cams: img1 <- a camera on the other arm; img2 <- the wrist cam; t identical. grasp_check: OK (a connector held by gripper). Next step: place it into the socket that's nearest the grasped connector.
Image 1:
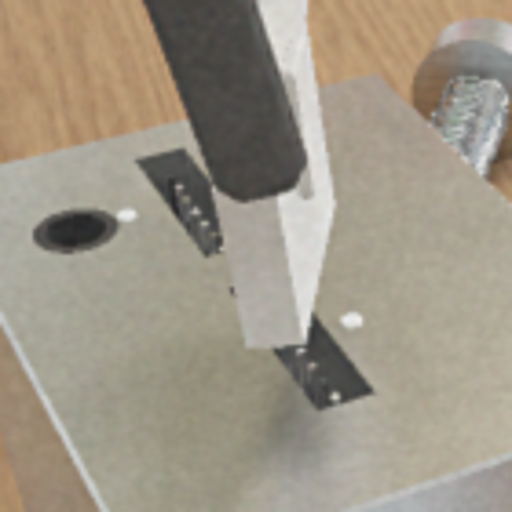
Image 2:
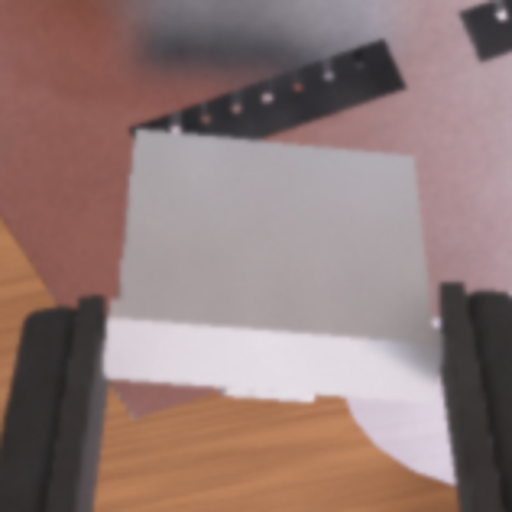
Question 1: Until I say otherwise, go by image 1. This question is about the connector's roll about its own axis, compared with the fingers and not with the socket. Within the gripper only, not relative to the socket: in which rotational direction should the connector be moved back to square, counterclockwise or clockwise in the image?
Counterclockwise
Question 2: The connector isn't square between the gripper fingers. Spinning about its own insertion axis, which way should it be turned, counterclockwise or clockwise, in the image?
counterclockwise
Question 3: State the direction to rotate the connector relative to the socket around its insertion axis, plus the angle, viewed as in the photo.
counterclockwise, 30.1°
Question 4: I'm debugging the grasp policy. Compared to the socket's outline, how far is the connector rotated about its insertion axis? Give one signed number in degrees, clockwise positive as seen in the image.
30.1°
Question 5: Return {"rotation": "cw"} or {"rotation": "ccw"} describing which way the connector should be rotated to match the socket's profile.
{"rotation": "ccw"}
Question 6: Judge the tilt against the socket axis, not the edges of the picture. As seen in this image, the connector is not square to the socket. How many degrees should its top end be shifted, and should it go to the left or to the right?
2.2 degrees, to the right
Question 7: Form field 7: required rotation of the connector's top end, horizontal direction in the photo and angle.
Right, 2.2°
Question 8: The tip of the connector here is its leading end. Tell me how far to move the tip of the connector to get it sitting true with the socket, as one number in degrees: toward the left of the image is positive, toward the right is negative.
2.2°
